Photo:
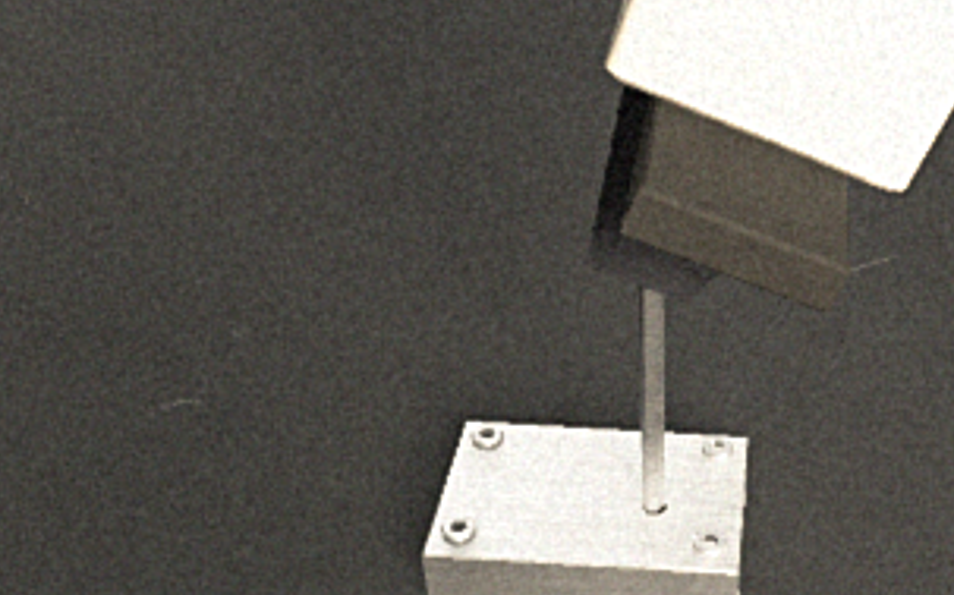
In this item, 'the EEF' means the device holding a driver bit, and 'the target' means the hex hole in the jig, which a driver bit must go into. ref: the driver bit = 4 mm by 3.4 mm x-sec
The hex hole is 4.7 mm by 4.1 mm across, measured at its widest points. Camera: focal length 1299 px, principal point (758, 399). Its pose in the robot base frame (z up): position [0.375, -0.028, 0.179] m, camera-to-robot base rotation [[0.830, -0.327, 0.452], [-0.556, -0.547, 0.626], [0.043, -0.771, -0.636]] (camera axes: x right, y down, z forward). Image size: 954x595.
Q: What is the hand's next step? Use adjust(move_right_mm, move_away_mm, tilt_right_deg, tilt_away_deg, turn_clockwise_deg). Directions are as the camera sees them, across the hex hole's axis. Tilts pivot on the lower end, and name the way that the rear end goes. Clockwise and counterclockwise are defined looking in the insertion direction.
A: adjust(0.3, -0.2, 0, 0, 0)

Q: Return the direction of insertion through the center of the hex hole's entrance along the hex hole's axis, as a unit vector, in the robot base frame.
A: [0.00, 0.00, -1.00]

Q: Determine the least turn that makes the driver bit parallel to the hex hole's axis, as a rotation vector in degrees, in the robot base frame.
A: [0, 0, 0]

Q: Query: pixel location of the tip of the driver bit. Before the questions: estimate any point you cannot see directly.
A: (653, 505)

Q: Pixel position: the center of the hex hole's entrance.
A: (654, 506)

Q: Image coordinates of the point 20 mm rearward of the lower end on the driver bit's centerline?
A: (652, 422)

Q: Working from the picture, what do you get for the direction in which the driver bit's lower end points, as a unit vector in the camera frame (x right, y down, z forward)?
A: [-0.04, 0.77, 0.64]

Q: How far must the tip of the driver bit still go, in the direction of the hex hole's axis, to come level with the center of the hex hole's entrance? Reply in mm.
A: 0.2 mm

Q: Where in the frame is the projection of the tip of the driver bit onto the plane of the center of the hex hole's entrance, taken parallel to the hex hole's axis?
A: (653, 506)
